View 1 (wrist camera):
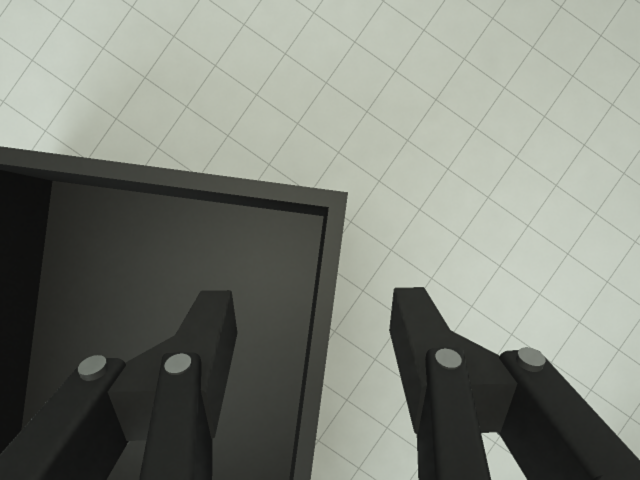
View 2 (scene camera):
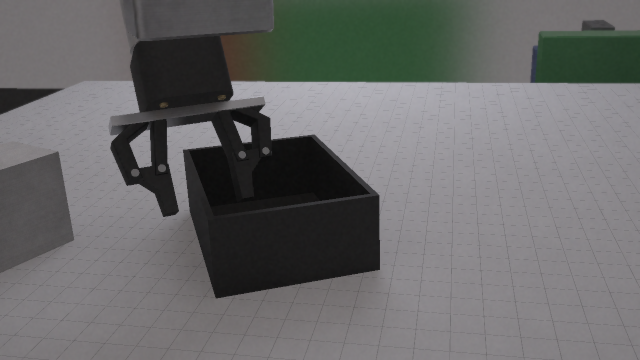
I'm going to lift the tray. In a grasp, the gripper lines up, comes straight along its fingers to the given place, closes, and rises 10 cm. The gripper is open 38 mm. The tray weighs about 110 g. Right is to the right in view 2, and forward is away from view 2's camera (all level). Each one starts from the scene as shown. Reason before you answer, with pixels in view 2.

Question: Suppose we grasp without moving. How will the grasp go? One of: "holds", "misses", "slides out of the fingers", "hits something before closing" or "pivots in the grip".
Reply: Open fingertips: (177, 212) and (239, 200)
Their height above the table: 45 mm
Way in: clear.
The fingers overlap it by 8 mm from their tips.
Width at the pads: 5 mm
Once gripped, the pads press on it head-on.
Weight: about 110 g
Center of mass: (272, 213)
The pads can hold that.
Answer: holds

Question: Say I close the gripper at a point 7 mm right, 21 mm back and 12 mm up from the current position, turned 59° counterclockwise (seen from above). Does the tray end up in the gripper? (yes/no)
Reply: Open fingertips: (204, 213) and (222, 188)
Their height above the table: 57 mm
Way in: clear.
Between the pads: nothing. They close 6 mm short of it.
Answer: no

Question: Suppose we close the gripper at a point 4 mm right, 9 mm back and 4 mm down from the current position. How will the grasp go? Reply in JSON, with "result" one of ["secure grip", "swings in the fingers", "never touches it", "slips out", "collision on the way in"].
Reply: Open fingertips: (181, 225) and (244, 212)
Their height above the table: 41 mm
Way in: clear.
The fingers overlap it by 13 mm from their tips.
Width at the pads: 5 mm
Once gripped, the pads press on it head-on.
Weight: about 110 g
Center of mass: (272, 213)
The pads can hold that.
Answer: {"result": "secure grip"}

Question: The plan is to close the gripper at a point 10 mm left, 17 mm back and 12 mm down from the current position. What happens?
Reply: Open fingertips: (155, 245) and (221, 231)
Their height above the table: 33 mm
Way in: clear.
The fingers overlap it by 22 mm from their tips.
Width at the pads: 9 mm
Once gripped, the pads press on it head-on.
Weight: about 110 g
Center of mass: (272, 213)
The pads can hold that.
Answer: It's held firmly, and lifts cleanly.

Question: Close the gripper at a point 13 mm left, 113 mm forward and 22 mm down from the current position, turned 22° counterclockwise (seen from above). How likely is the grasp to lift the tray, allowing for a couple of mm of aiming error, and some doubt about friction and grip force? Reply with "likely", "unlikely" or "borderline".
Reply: Open fingertips: (197, 184) and (236, 171)
Their height above the table: 23 mm
Way in: a finger hits the tray at (183, 150).
Answer: unlikely

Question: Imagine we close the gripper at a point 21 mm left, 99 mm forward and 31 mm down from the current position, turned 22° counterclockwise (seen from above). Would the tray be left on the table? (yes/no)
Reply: Open fingertips: (185, 203) and (225, 188)
Their height above the table: 14 mm
Way in: a finger hits the tray at (226, 176).
Answer: yes

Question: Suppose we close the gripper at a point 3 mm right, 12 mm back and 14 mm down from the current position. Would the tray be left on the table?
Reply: Open fingertips: (181, 243) and (244, 230)
Their height above the table: 31 mm
Way in: clear.
The fingers overlap it by 25 mm from their tips.
Width at the pads: 6 mm
Once gripped, the pads press on it head-on.
Weight: about 110 g
Center of mass: (272, 213)
The pads can hold that.
Answer: No.

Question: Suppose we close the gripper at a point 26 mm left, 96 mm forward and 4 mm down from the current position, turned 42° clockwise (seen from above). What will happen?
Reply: Open fingertips: (171, 161) and (217, 164)
Their height above the table: 41 mm
Way in: clear.
The fingers overlap it by 13 mm from their tips.
Width at the pads: 18 mm
Once gripped, the pads press on it about 20° from head-on.
Weight: about 110 g
Center of mass: (272, 213)
The pads can hold that.
Answer: It's held firmly, and lifts cleanly.
